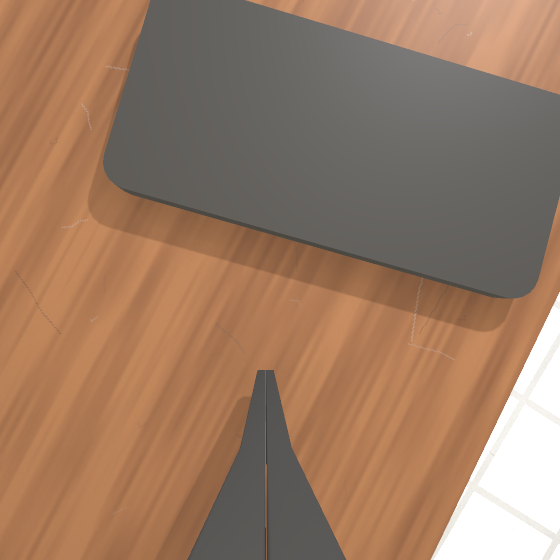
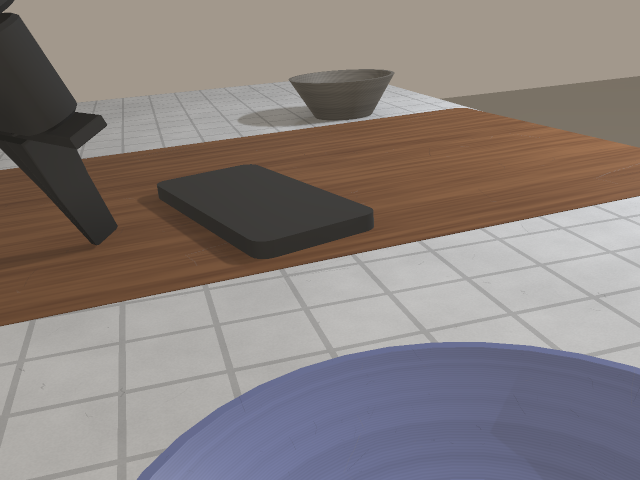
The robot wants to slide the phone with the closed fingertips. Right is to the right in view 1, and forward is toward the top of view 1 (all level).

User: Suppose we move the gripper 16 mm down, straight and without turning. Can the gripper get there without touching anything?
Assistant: No.
